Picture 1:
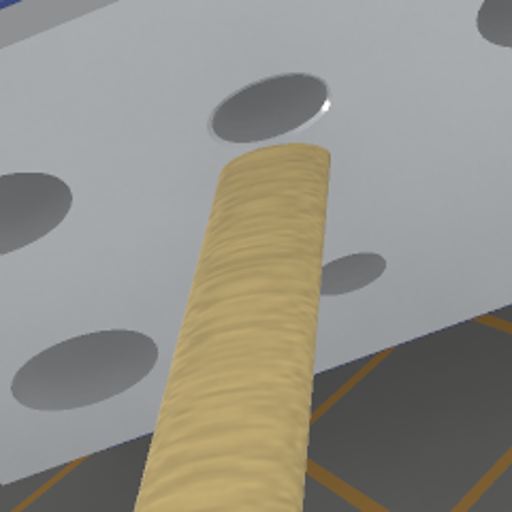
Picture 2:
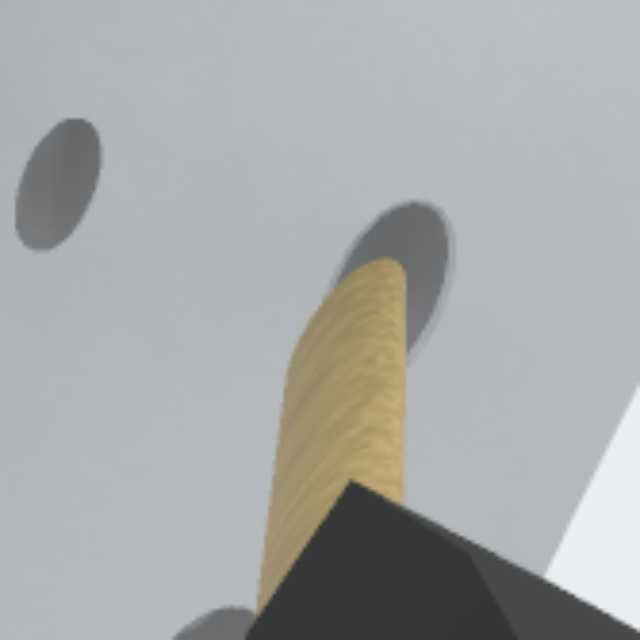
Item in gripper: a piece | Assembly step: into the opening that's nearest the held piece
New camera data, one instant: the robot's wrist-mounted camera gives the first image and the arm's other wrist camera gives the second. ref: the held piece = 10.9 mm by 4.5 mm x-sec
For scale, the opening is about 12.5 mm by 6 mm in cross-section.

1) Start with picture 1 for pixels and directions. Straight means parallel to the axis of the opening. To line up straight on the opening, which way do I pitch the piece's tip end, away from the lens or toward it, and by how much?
Away from the lens, 6°

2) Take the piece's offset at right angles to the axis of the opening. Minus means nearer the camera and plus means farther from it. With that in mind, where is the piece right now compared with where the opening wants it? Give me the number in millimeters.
+2.3 mm

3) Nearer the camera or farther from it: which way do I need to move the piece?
Nearer the camera.

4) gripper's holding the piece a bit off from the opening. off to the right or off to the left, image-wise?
to the right

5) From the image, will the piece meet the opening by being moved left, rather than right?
Yes

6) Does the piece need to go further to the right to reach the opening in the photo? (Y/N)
N

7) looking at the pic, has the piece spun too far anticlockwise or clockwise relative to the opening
clockwise
